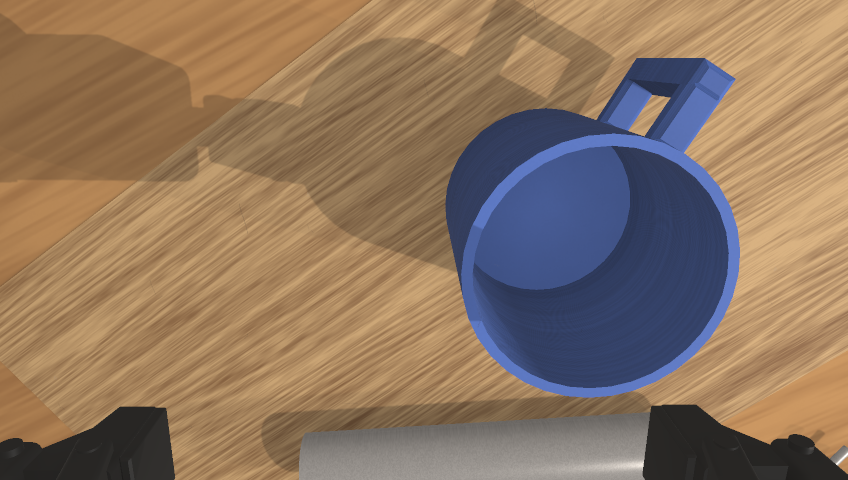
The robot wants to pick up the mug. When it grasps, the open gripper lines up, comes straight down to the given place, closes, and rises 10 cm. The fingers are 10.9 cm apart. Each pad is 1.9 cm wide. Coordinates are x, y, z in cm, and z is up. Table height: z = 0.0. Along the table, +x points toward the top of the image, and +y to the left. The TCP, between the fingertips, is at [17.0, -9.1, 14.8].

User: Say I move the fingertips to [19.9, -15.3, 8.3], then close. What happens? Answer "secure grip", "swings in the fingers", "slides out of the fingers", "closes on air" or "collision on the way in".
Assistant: secure grip

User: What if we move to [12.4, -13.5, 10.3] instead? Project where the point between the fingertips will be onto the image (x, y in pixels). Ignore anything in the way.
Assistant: [549, 479]

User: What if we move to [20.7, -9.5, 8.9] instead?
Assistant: [422, 219]

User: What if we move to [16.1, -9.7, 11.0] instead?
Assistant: [431, 390]

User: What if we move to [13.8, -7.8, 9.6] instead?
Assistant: [371, 432]

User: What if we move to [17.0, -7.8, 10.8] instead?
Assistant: [365, 360]
